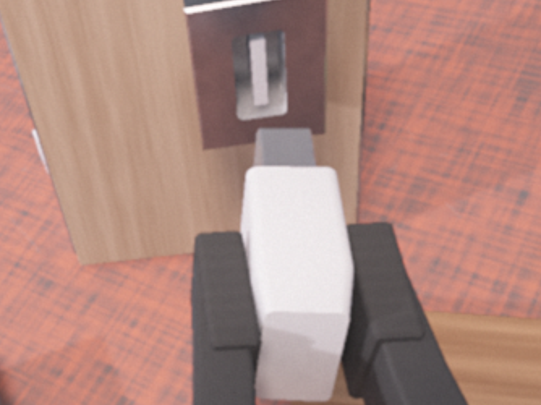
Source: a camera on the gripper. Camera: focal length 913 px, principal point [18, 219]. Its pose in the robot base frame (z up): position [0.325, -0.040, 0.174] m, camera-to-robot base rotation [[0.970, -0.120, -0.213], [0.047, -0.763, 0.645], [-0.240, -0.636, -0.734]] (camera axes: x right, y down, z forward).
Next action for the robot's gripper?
Tilt the held cable connector's tail end 2.6° right and 6.5° away from the camera, pivoting on its leading end. Roll it 7.8° counterclockwise, as seen from its tail end. Then slide it straight in.

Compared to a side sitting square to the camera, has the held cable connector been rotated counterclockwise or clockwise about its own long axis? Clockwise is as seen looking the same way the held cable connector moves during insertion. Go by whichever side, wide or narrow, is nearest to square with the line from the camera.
clockwise

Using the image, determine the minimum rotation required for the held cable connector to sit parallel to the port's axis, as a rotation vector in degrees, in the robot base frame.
[6, 0, 3]

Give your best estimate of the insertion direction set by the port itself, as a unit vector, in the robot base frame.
[0.00, 1.00, 0.00]
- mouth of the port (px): [260, 77]
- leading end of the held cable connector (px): [278, 173]
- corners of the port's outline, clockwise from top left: [230, 37], [284, 28], [286, 113], [238, 120]
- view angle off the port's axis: 42.0°
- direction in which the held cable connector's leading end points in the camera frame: [0.13, -0.69, 0.71]
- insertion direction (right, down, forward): [0.05, -0.76, 0.65]
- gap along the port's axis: 21.2 mm
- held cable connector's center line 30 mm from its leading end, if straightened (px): [311, 351]
